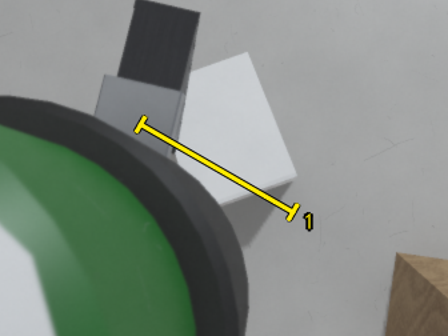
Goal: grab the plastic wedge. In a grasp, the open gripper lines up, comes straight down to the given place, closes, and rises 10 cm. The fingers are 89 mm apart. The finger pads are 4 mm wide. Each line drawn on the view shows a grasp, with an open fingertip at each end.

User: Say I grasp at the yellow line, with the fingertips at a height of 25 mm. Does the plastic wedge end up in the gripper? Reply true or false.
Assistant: false
